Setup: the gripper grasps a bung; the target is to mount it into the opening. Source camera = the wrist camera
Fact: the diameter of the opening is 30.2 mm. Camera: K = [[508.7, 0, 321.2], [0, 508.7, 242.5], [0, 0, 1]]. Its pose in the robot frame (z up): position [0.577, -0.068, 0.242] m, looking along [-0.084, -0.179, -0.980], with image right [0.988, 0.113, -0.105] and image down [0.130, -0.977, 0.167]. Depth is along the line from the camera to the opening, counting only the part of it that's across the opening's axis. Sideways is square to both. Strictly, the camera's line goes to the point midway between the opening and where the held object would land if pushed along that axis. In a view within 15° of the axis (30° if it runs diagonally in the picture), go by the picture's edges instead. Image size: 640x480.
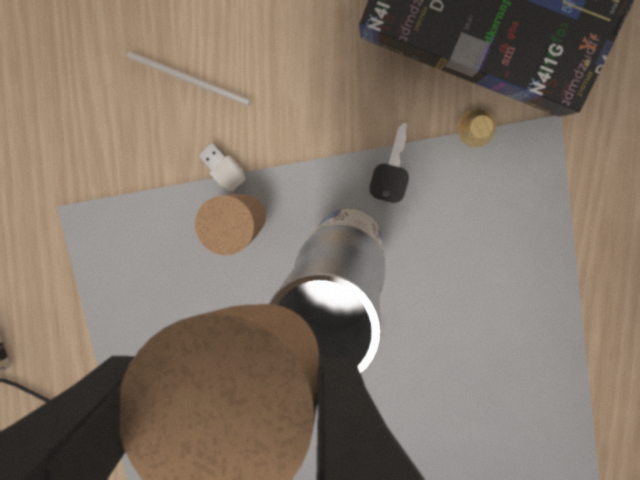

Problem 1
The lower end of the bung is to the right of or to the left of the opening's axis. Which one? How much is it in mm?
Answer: Left, 11 mm

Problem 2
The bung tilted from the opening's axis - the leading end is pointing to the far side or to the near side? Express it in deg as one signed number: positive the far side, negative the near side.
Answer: 10

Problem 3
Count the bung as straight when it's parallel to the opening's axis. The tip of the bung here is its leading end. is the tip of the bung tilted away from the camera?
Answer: yes

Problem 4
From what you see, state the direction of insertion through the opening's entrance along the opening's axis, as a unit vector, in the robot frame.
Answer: [0.00, 0.00, -1.00]

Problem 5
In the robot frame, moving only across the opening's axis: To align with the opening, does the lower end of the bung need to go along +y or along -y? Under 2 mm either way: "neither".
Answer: neither

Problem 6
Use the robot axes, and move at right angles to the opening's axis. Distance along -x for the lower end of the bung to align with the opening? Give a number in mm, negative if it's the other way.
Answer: -11

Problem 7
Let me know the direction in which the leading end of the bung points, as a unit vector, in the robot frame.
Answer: [0.00, -0.19, -0.98]

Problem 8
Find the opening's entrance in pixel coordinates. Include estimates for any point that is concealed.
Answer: (320, 331)

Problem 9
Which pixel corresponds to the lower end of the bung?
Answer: (266, 356)

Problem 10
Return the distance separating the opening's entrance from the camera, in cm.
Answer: 15.1 cm

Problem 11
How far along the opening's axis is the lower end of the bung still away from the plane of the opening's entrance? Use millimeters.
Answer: 26 mm

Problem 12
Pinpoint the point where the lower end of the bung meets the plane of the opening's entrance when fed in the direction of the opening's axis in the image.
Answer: (285, 322)

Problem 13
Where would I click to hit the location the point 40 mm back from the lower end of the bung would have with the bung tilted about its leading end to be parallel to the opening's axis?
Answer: (216, 448)
